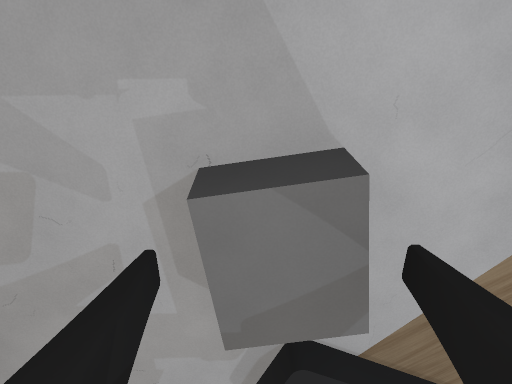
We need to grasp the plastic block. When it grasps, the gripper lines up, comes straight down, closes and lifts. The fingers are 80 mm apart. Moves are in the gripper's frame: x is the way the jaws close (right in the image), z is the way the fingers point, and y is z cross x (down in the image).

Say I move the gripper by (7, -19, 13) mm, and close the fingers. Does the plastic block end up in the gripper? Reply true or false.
true
